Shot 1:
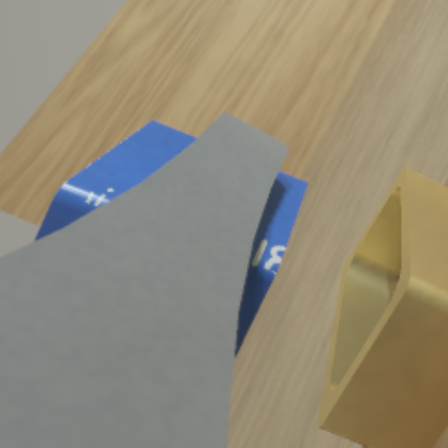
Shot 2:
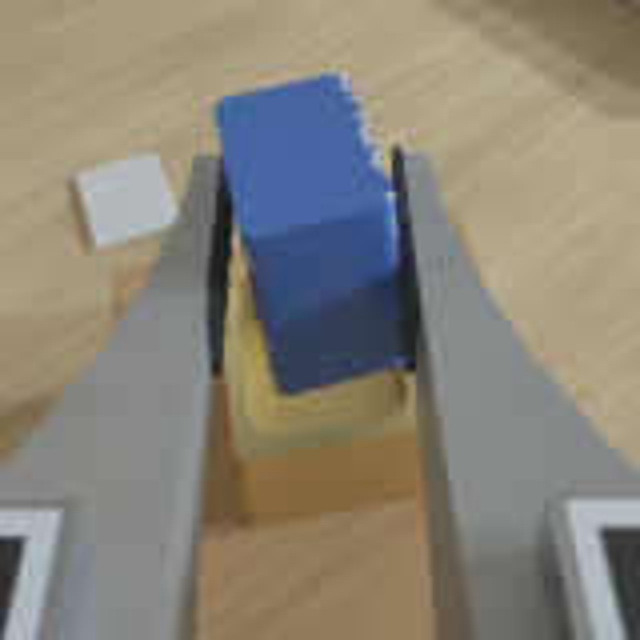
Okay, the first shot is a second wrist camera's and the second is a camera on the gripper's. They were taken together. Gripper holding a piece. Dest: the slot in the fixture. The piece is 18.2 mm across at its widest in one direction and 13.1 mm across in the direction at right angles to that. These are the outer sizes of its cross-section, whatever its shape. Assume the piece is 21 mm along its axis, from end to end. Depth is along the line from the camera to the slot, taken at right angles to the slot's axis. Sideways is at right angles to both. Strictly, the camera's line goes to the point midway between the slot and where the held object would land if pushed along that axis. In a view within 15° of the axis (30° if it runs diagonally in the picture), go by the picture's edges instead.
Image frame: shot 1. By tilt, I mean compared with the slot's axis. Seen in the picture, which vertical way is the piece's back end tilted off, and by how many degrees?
Down, 3°
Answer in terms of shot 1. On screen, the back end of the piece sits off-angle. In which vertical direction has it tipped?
Down
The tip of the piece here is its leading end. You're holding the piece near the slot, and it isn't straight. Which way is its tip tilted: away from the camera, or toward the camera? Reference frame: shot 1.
toward
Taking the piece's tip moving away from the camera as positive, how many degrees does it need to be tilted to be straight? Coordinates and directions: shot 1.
2°
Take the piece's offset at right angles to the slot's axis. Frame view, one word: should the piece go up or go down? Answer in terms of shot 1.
up
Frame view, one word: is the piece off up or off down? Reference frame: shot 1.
down
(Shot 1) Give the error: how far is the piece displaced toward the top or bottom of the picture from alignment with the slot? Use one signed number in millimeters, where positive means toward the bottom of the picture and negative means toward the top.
+3.4 mm
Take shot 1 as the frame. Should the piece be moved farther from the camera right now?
Yes
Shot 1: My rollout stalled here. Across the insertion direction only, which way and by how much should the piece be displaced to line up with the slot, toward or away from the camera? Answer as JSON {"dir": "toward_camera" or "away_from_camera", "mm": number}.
{"dir": "away_from_camera", "mm": 4.8}
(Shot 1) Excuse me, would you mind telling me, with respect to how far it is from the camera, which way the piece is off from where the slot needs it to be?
Too near the camera
